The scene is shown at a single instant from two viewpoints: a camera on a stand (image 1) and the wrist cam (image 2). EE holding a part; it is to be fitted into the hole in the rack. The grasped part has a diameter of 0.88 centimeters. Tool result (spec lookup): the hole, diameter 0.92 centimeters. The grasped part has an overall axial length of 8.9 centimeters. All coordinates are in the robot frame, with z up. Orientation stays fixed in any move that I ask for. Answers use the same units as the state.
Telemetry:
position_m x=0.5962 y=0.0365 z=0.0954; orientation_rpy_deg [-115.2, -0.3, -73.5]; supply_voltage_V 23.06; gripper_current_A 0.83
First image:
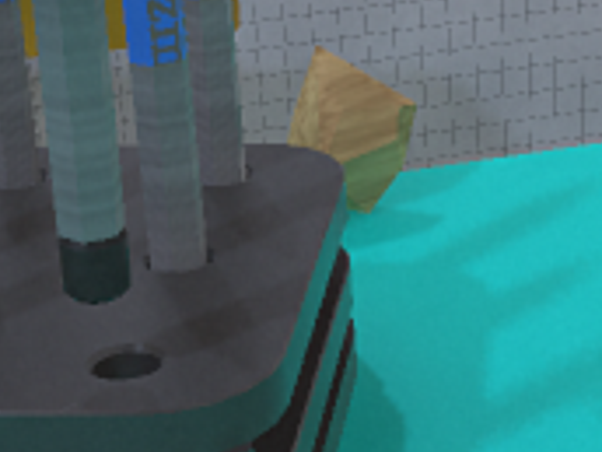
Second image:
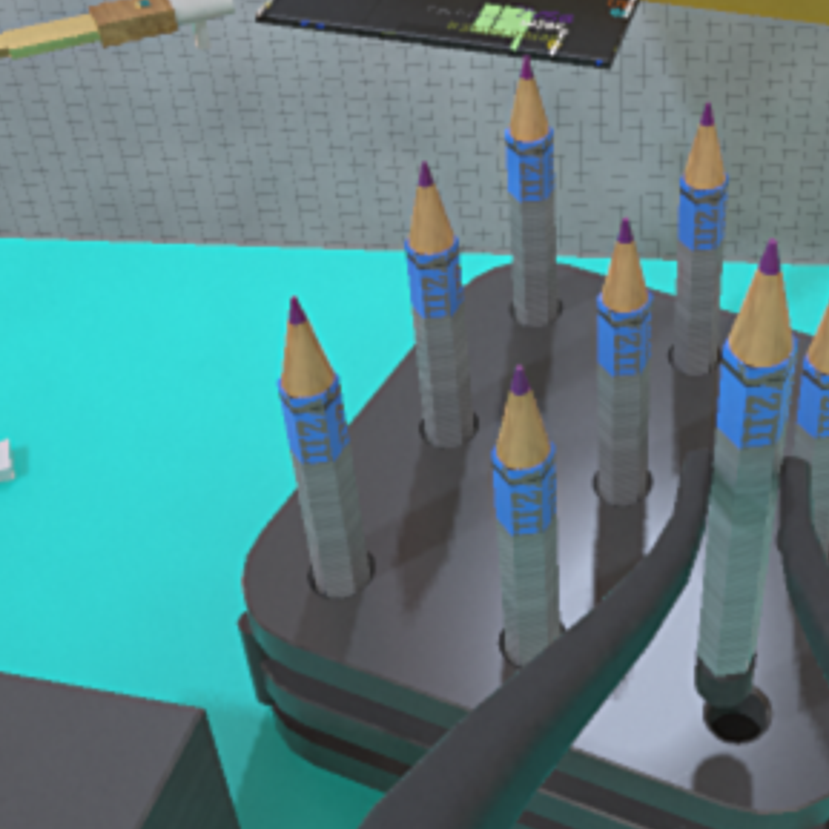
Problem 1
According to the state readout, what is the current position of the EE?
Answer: x=0.5962 y=0.0365 z=0.0954
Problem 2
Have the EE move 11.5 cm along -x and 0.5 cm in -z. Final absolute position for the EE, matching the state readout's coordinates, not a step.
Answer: x=0.4812 y=0.0365 z=0.0904
